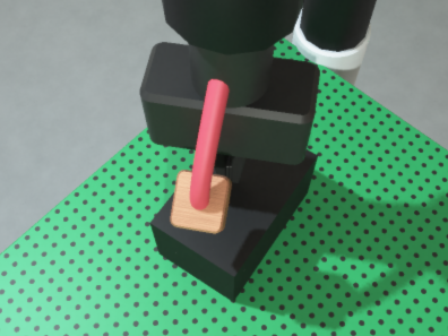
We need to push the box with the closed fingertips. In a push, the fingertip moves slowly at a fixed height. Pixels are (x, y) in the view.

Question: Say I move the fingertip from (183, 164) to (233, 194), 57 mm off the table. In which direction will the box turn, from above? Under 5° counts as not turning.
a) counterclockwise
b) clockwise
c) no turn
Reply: c
